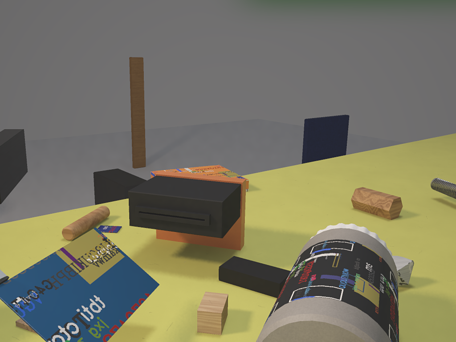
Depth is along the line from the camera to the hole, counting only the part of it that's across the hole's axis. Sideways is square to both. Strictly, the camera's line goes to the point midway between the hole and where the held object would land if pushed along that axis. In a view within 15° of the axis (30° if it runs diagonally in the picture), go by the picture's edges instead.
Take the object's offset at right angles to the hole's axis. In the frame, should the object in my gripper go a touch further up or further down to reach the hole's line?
up
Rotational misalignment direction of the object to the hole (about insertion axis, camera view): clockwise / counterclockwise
clockwise
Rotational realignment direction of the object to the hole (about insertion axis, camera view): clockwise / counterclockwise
counterclockwise
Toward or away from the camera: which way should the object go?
Toward the camera
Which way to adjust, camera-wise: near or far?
Near.
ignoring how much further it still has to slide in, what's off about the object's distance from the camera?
it's too far
